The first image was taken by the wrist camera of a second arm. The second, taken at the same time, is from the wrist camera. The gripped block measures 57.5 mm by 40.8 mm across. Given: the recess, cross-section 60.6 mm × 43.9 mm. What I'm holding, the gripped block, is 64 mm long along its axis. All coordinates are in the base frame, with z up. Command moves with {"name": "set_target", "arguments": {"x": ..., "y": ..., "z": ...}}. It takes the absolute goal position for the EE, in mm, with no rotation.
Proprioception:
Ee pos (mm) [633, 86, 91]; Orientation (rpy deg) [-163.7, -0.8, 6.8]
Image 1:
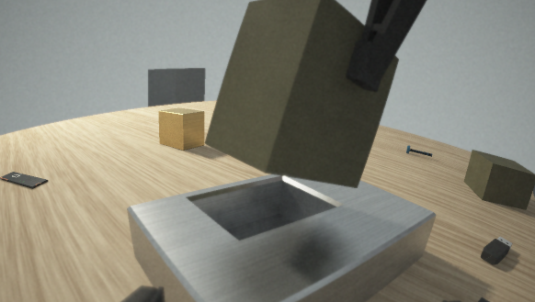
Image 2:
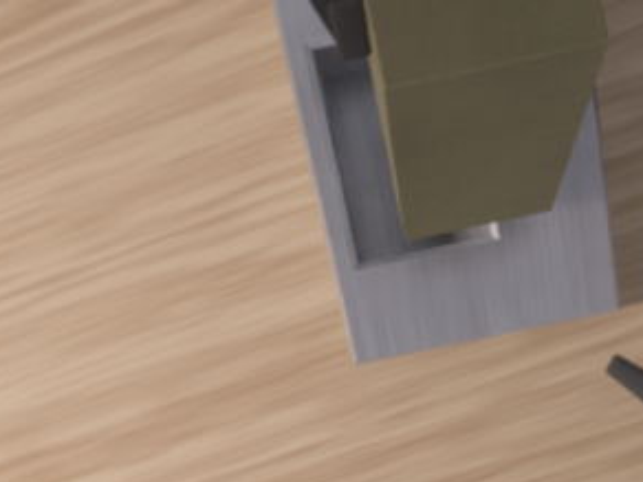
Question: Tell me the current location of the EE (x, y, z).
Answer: [633, 86, 91]

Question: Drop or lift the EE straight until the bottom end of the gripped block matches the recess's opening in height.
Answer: {"name": "set_target", "arguments": {"x": 633, "y": 86, "z": 68}}
